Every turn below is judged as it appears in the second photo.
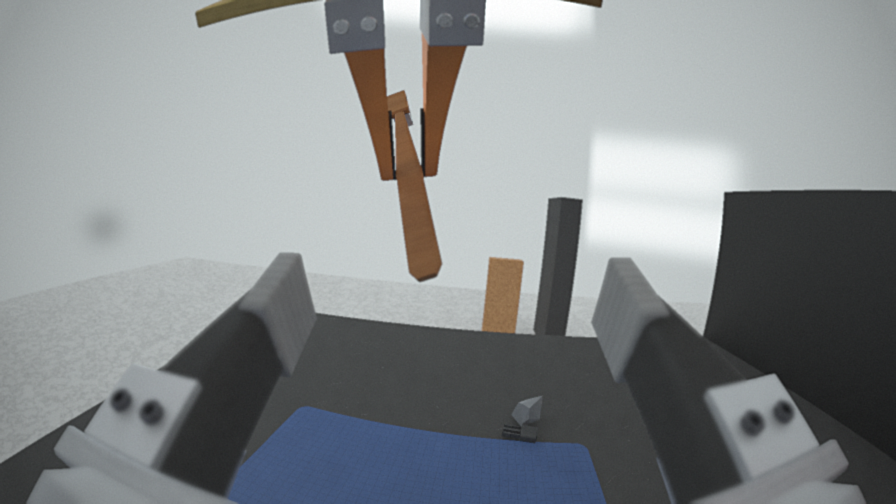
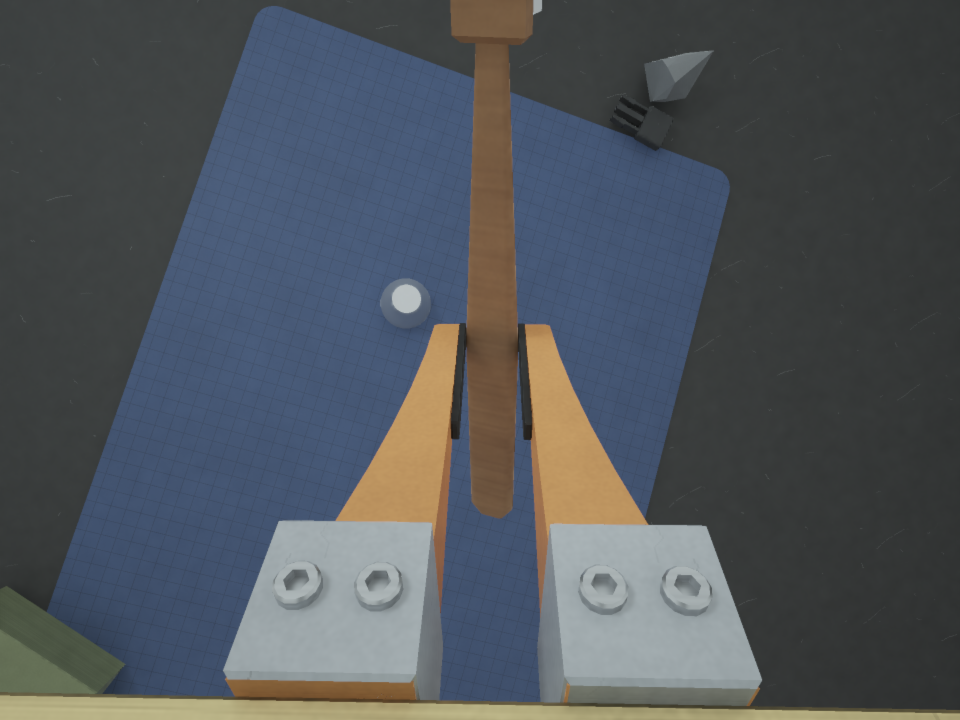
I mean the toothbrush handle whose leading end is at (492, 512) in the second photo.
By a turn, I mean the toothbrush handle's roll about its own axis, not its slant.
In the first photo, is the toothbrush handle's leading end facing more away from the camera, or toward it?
Toward
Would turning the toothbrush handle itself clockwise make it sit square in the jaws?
No
